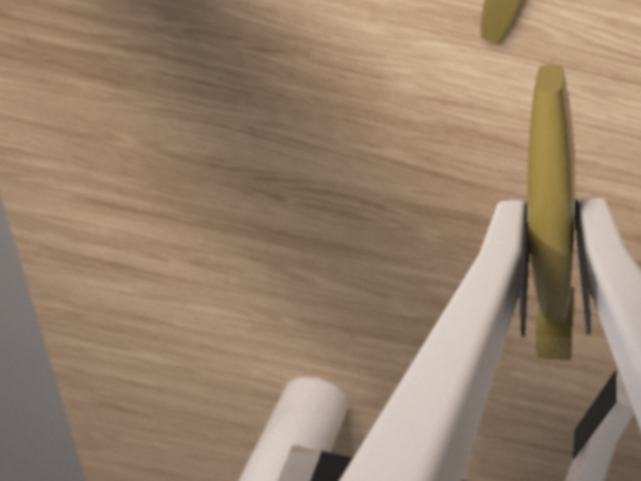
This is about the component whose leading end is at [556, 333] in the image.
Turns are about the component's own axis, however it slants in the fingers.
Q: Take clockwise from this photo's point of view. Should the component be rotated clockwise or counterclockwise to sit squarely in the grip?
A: counterclockwise

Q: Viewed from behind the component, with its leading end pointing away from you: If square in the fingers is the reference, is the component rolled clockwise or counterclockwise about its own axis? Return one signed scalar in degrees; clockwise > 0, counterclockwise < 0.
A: 6

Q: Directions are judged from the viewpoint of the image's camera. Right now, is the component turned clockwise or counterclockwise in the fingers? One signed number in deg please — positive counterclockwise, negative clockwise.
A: -6

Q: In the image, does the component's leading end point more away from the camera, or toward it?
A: away
